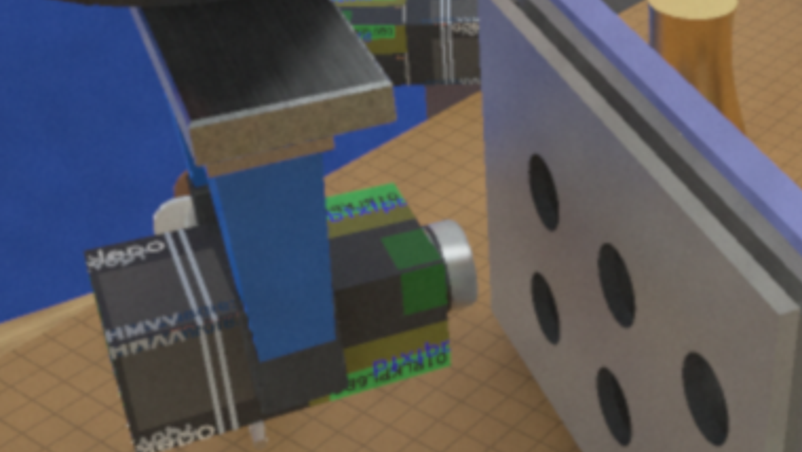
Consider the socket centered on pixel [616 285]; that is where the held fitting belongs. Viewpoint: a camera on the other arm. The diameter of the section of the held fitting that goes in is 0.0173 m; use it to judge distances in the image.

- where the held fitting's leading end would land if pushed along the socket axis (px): (597, 227)
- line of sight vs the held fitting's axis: 76°
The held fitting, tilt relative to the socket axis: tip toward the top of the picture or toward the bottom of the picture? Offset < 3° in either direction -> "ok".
ok
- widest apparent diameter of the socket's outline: 89 px
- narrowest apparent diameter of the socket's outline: 31 px
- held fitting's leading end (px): (462, 262)
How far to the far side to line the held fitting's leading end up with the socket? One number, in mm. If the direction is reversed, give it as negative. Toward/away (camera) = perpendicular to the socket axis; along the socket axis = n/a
-1.8
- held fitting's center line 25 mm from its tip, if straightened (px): (329, 296)
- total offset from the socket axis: 12.5 mm
